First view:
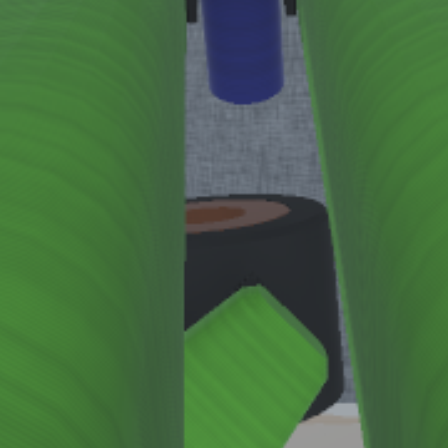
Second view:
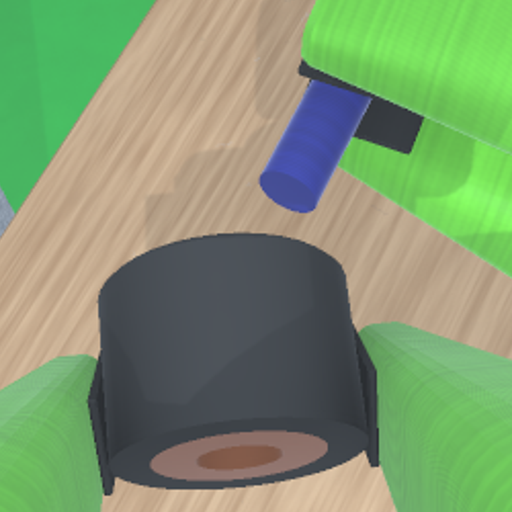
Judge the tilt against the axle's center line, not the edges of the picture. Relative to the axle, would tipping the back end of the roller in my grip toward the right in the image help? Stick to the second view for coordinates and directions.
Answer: No

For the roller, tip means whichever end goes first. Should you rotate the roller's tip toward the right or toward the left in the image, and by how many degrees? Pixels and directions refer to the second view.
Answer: Toward the right, 31°

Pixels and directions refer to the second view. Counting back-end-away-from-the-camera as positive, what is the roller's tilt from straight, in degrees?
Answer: -8 degrees

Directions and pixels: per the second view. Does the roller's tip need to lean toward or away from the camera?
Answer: It needs to lean toward the camera.

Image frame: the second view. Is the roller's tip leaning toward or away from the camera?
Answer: It's leaning away from the camera.

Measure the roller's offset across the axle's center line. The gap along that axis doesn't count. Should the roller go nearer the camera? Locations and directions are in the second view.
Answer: No
